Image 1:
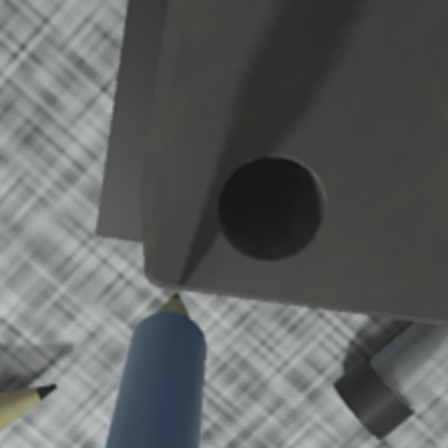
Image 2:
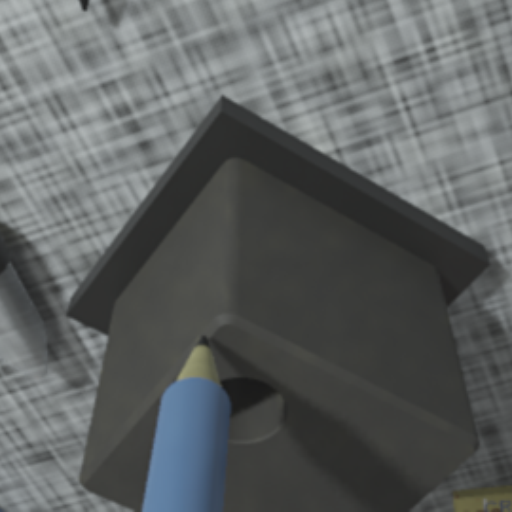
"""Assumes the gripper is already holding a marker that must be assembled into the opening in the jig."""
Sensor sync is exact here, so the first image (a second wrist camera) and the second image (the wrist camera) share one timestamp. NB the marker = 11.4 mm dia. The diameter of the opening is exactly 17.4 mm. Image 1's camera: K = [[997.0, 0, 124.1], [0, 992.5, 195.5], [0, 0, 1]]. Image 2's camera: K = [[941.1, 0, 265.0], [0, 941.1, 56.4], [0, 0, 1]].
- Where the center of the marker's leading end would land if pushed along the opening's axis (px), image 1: (176, 293)

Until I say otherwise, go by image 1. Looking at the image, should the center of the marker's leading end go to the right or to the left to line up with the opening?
Right

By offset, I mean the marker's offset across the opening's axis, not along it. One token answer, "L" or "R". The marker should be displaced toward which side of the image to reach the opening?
R
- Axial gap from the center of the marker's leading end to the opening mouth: 1.3 mm

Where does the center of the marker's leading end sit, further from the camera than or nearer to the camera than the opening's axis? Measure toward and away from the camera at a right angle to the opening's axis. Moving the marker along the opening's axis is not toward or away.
Further
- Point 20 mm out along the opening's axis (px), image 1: (291, 245)
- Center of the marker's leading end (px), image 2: (204, 338)
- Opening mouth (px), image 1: (271, 208)
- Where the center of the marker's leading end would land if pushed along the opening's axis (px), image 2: (204, 332)
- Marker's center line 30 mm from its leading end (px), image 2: (189, 459)
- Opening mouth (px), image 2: (241, 411)
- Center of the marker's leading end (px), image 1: (176, 296)
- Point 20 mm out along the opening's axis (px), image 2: (238, 501)

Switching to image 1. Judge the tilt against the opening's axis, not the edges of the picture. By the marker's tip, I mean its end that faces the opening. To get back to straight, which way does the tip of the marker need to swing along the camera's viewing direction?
Away from the camera

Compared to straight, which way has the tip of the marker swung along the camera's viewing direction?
Toward the camera
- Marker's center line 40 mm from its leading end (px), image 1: (156, 424)
